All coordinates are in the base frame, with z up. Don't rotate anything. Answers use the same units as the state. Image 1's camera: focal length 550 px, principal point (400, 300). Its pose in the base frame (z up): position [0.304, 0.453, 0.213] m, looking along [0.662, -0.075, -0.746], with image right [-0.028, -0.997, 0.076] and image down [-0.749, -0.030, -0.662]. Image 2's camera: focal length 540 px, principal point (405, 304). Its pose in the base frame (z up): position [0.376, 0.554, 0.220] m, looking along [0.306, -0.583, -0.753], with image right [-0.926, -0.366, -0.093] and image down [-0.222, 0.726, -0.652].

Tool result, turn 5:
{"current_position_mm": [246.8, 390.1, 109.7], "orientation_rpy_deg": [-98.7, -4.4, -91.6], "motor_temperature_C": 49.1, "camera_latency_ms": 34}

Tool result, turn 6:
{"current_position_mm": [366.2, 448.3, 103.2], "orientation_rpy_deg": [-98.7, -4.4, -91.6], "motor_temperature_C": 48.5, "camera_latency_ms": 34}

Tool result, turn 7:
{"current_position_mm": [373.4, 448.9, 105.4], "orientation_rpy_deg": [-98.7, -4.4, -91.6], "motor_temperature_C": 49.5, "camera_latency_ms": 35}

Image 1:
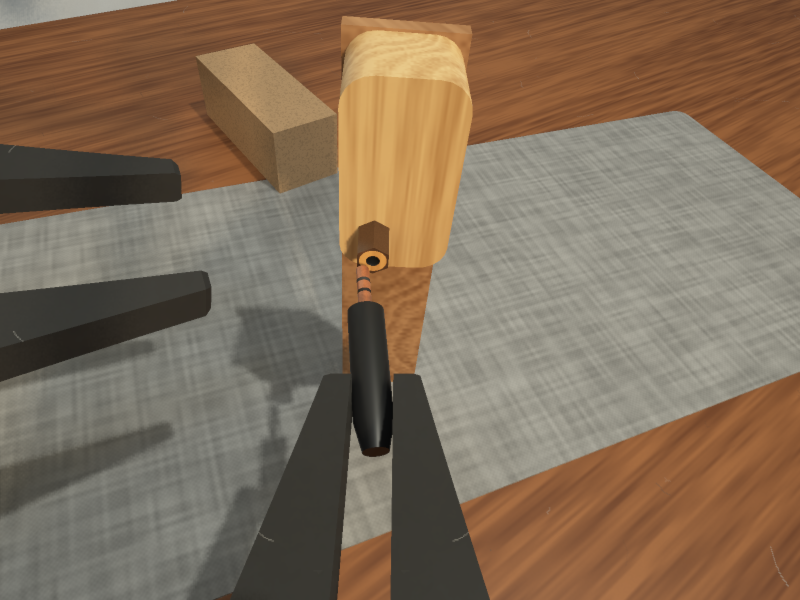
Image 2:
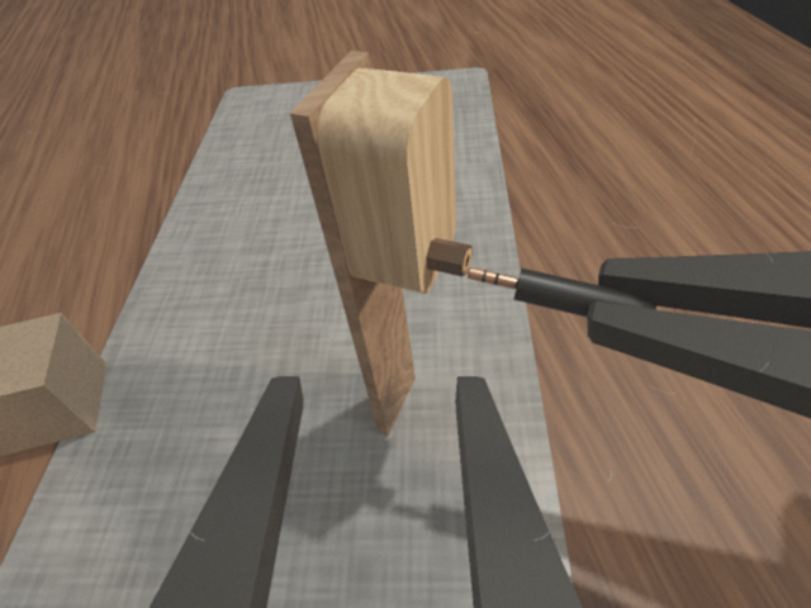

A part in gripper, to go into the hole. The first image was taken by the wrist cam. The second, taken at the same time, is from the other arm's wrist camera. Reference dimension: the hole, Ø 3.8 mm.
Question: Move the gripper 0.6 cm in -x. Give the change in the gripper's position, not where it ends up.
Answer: [-6.0, 0.0, 0.0]

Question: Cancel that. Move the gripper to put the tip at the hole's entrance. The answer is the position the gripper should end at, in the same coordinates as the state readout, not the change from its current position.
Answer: [374.5, 446.2, 107.1]
